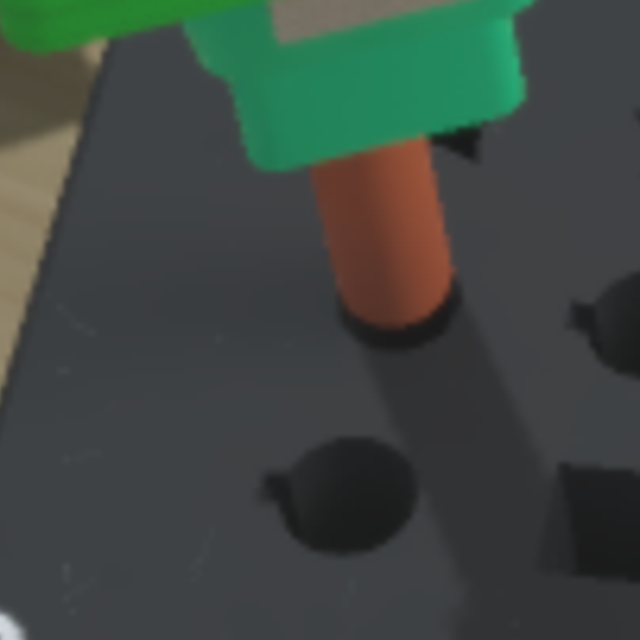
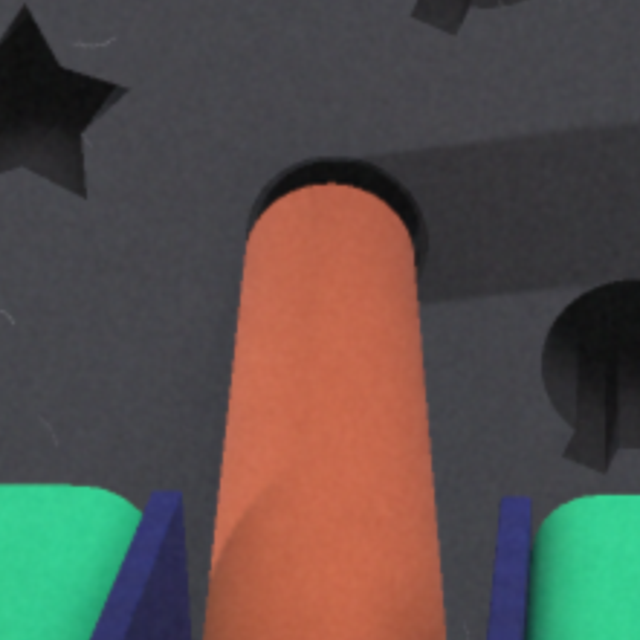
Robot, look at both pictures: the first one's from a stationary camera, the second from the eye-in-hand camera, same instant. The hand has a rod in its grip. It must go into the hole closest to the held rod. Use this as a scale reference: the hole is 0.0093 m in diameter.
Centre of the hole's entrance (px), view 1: (398, 298)
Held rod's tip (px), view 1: (394, 274)
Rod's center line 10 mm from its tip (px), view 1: (380, 212)
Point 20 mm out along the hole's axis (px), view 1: (365, 149)
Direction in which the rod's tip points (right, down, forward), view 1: [0.06, 0.59, 0.80]
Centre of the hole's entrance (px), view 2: (337, 241)
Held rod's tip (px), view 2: (330, 262)
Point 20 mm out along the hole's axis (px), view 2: (284, 401)
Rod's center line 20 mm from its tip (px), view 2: (327, 434)
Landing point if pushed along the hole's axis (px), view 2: (337, 239)
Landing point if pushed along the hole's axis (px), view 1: (399, 298)

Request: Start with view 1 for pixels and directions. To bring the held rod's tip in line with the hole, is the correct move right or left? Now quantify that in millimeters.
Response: 0.1 mm left

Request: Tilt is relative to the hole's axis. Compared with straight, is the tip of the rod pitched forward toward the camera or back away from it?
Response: The tip is pitched back away from the camera.

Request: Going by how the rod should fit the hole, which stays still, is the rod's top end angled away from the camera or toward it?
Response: The top end is angled 7 degrees toward the camera.
